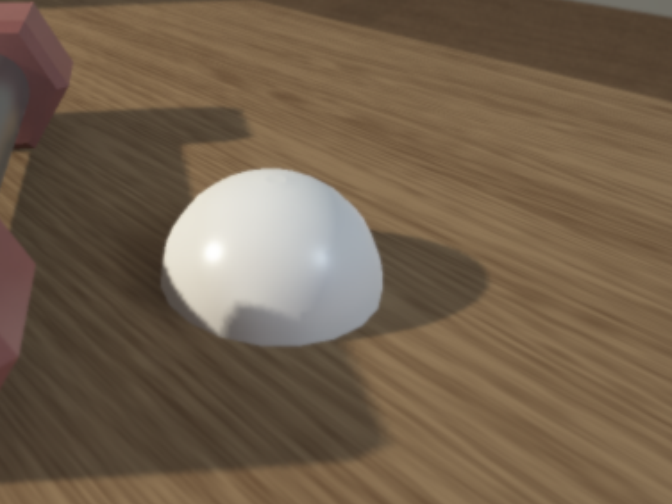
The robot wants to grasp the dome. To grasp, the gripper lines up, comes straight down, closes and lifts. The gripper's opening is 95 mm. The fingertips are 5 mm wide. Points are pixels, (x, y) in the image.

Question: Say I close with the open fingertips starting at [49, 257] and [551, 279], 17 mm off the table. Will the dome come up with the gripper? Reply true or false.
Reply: false
